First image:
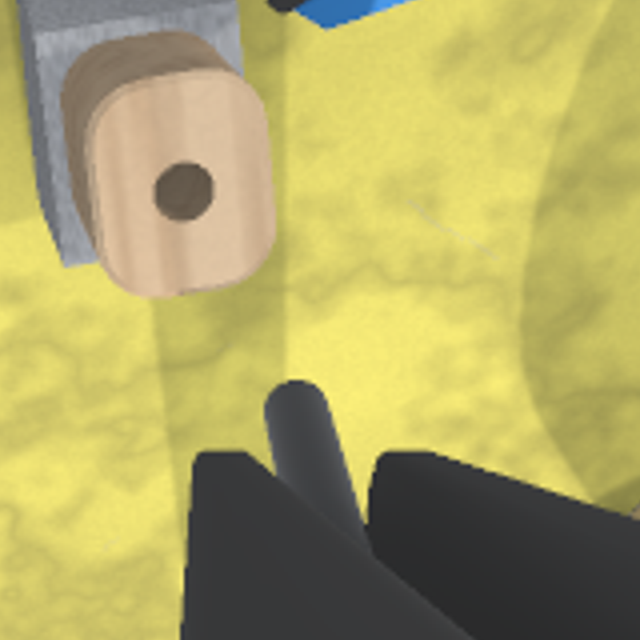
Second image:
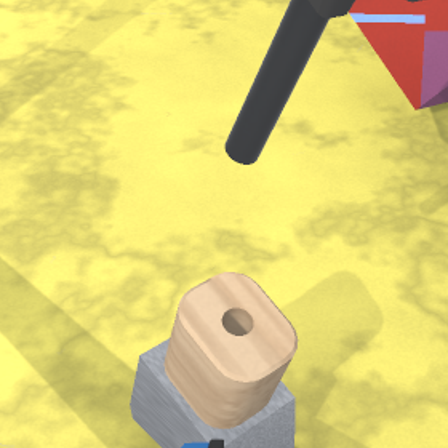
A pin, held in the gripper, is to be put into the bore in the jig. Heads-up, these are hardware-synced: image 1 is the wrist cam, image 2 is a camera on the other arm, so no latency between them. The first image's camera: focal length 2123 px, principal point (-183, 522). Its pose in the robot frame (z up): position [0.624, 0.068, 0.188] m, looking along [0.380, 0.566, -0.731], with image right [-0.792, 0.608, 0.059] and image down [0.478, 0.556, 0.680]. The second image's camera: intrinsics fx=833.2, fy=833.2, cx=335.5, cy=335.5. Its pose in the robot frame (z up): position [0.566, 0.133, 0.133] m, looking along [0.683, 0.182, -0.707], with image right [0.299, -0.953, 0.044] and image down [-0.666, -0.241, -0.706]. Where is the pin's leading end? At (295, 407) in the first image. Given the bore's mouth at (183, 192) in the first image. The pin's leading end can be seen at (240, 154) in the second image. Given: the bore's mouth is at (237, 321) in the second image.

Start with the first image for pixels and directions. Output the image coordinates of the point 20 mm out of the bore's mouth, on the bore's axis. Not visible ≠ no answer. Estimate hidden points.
(225, 255)
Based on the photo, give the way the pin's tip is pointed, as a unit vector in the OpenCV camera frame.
[0.13, -0.35, 0.93]
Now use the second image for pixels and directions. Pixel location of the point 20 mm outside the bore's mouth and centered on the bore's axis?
(264, 252)
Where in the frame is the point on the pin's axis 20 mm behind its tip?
(298, 33)
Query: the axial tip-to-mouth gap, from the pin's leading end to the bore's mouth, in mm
33.9 mm
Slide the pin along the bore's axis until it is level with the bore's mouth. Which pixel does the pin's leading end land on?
(200, 291)
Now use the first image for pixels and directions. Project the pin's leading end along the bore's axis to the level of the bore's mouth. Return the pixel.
(213, 276)
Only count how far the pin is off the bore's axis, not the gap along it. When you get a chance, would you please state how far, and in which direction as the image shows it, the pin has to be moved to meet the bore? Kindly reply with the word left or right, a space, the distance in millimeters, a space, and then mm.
left 3.0 mm
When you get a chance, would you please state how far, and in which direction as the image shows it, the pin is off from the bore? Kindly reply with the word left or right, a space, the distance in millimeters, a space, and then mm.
right 3.0 mm
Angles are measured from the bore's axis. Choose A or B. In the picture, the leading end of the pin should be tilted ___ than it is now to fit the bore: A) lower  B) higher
B
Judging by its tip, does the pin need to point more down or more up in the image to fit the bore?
up
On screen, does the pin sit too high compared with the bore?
No
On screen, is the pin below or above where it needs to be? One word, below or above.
below
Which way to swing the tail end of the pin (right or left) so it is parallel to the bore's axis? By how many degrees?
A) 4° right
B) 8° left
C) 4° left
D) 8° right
D
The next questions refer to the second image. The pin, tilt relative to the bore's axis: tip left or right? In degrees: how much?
left, 7°
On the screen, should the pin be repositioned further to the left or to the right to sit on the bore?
It should be repositioned further to the right.
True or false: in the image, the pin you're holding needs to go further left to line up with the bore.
False
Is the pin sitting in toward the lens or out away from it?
out
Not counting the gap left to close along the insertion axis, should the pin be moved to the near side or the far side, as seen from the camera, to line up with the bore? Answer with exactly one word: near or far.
near
